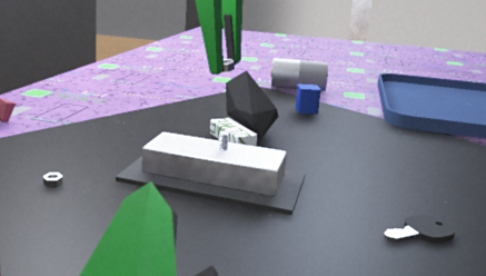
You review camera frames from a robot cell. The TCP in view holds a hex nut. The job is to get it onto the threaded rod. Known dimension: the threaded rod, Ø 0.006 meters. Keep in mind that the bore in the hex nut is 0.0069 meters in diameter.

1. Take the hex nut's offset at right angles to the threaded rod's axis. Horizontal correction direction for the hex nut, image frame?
right
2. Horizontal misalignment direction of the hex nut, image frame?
left
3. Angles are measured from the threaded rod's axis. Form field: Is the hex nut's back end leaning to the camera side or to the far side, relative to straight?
The back end leans 7° to the camera side.
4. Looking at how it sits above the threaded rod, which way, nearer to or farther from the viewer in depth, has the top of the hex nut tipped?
Toward the viewer
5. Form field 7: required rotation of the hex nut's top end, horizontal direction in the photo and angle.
Right, 8°
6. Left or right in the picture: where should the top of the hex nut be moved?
Right
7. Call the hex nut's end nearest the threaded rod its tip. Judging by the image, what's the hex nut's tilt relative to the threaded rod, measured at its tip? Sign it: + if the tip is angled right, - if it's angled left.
8°
